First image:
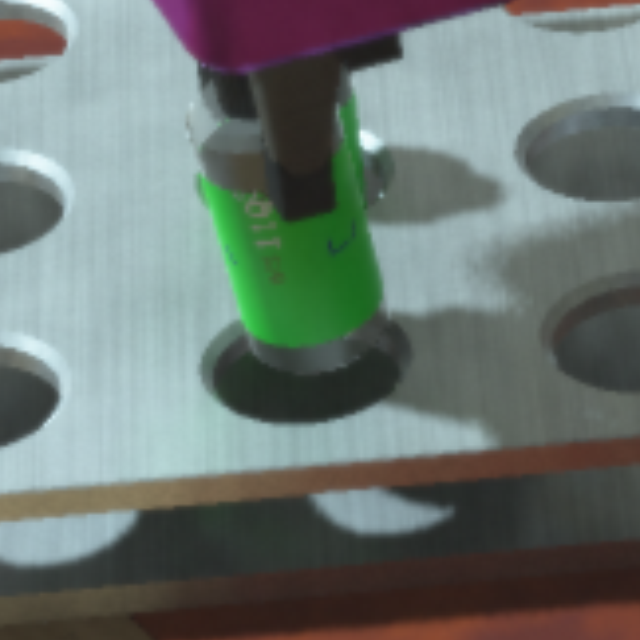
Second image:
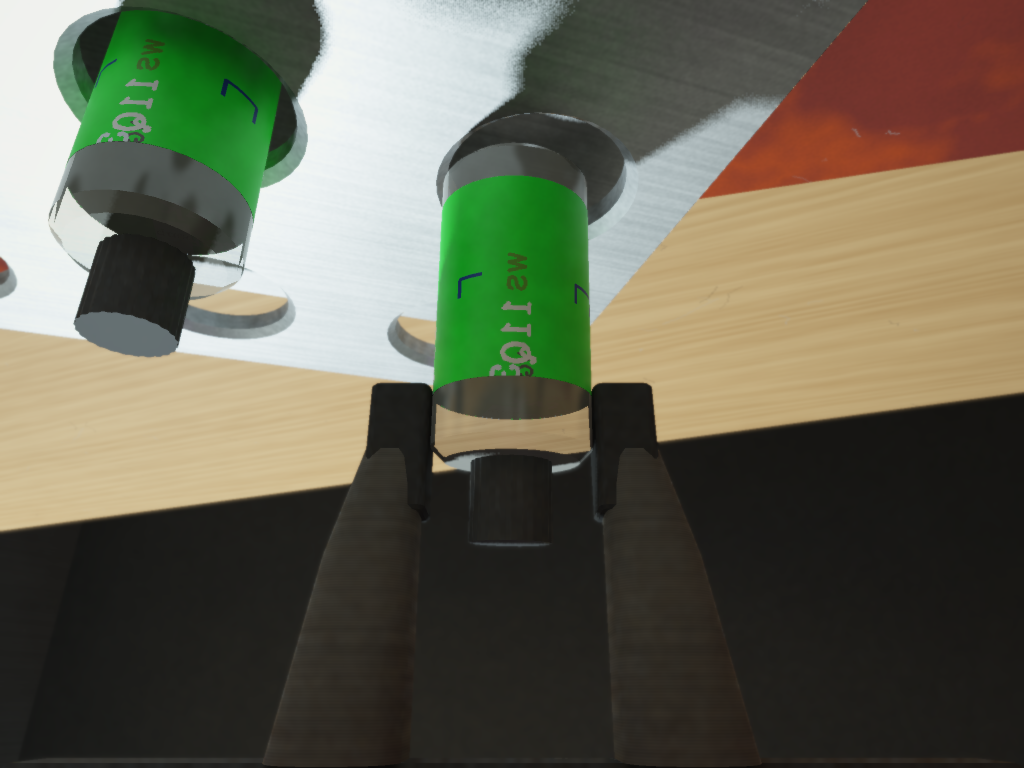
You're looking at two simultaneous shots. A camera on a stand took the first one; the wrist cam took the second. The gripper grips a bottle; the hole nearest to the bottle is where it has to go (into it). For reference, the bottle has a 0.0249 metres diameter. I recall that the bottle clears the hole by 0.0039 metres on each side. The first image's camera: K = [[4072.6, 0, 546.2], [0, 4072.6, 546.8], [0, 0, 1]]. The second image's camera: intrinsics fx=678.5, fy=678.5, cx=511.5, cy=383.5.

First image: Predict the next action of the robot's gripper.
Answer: Tilt the bottle's tail end 8° right, pivoting on its leading end. Move the bottle 3 mm left and 5 mm closer to the camera. Then guide it straight in.
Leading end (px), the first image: (322, 334)
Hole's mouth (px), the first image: (306, 361)
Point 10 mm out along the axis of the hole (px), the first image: (300, 313)
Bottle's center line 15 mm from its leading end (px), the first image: (303, 265)
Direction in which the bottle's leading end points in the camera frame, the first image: [0.18, 0.74, 0.64]
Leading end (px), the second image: (515, 180)
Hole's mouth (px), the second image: (536, 191)
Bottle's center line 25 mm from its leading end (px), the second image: (513, 312)
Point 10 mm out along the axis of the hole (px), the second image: (537, 236)
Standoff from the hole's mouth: 2 mm
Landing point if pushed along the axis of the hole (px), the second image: (515, 173)
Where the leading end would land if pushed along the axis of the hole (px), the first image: (322, 342)
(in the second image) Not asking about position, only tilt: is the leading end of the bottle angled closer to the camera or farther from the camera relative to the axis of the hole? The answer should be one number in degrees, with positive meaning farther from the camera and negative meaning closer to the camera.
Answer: -8
